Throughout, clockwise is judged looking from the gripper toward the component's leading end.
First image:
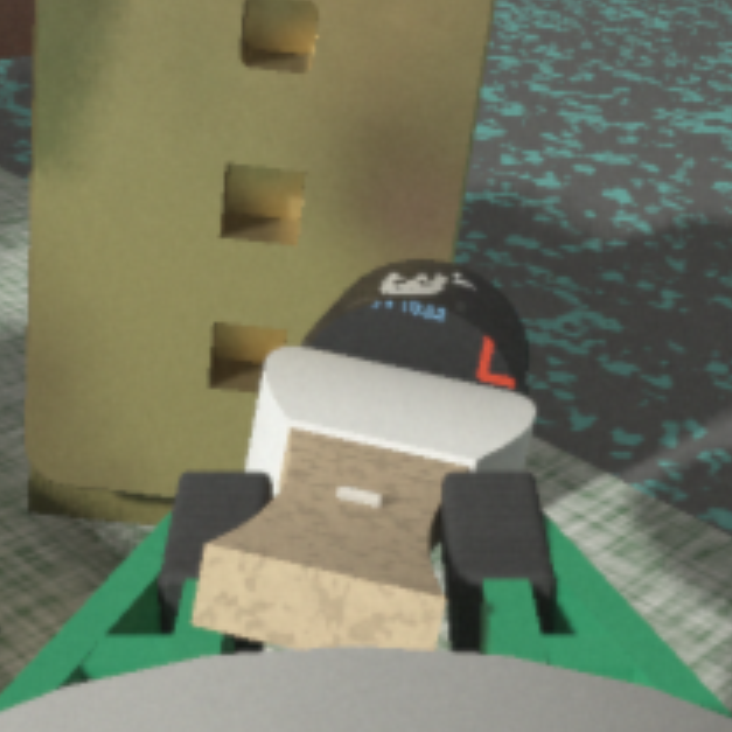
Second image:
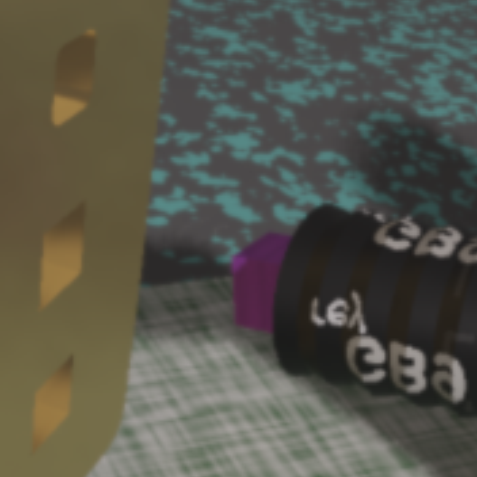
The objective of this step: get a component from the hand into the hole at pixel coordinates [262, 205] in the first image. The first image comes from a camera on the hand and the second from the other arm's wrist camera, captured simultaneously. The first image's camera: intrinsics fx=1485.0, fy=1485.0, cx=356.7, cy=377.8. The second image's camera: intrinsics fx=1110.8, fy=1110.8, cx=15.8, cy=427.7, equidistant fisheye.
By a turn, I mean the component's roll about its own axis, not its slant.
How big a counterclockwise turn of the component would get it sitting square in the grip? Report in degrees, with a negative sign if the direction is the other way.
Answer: 11
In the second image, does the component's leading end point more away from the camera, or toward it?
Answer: away
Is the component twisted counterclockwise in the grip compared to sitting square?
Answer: no
